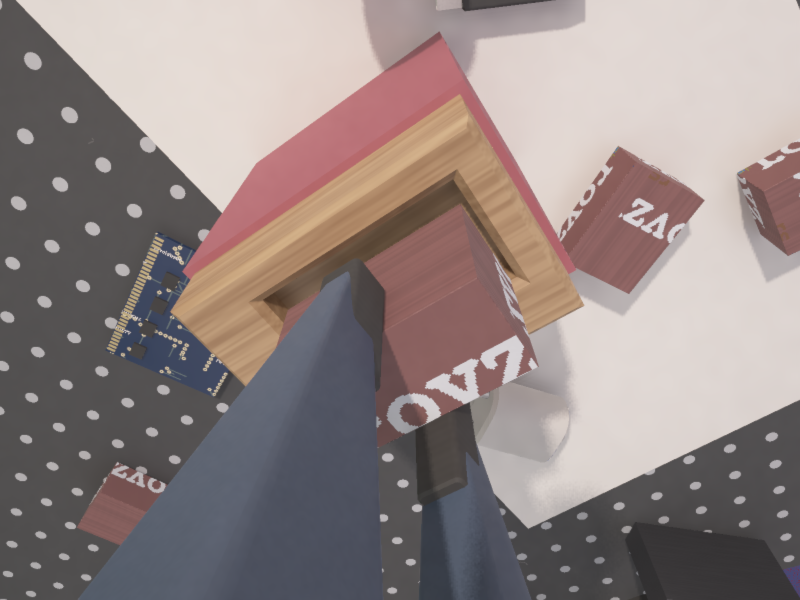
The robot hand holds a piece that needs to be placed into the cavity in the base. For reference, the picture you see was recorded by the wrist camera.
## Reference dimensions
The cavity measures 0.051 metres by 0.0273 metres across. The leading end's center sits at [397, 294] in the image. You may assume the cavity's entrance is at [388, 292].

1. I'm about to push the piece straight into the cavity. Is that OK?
Yes. It's lined up and straight, so guide it straight in.
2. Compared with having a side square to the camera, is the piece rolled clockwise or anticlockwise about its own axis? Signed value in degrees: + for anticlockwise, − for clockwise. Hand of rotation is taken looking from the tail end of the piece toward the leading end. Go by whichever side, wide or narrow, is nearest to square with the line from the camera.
+35
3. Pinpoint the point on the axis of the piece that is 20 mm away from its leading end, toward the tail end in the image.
[396, 346]
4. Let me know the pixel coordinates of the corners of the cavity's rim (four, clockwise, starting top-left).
[260, 304], [453, 182], [518, 281], [334, 384]
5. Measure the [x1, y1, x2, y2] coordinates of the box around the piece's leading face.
[288, 203, 510, 372]
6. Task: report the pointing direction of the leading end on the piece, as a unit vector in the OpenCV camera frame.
[0.00, -0.50, 0.87]
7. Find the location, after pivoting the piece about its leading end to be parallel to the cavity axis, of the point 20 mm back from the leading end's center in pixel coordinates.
[397, 346]
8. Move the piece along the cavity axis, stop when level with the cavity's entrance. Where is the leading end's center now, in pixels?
[397, 287]
